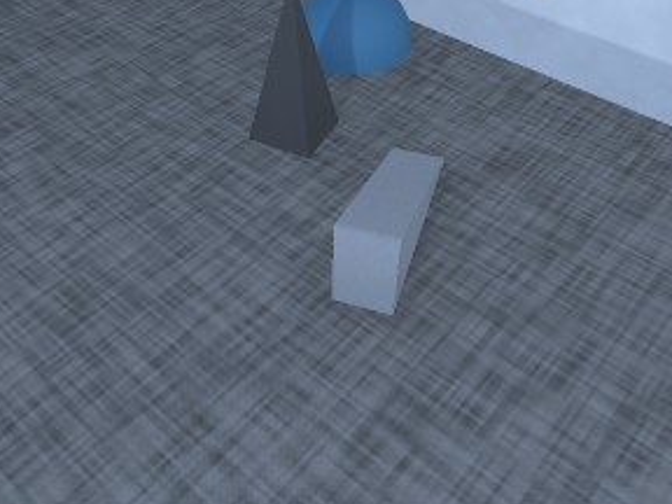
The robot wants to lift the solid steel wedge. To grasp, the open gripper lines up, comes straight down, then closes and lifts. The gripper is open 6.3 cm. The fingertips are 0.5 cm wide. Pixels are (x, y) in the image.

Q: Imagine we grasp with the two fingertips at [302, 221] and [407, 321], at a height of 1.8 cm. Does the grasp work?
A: No
